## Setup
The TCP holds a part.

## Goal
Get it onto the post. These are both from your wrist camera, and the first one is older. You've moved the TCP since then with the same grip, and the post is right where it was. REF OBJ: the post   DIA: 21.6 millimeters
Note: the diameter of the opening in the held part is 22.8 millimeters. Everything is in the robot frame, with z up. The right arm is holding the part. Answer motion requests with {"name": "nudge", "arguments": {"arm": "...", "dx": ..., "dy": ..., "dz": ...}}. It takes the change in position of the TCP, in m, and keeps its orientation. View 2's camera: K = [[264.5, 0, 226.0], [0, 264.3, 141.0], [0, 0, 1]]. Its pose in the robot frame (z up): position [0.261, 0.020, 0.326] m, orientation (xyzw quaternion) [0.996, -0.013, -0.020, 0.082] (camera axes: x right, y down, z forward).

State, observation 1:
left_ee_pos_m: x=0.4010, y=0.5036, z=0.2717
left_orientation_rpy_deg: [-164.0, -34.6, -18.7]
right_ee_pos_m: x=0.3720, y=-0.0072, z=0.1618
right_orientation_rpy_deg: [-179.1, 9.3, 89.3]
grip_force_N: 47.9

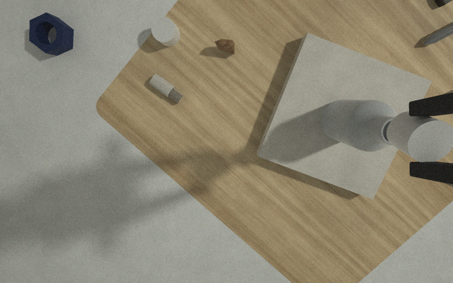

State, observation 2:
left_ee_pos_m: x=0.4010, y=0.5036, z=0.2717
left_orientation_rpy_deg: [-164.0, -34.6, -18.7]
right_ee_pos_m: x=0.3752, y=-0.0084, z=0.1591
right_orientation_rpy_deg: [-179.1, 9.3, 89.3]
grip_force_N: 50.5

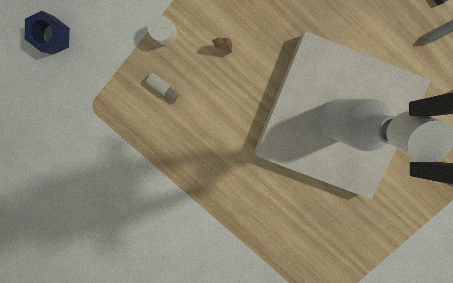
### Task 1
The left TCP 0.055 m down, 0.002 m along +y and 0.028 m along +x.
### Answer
{"name": "nudge", "arguments": {"arm": "left", "dx": 0.0280, "dy": 0.0020, "dz": -0.0550}}
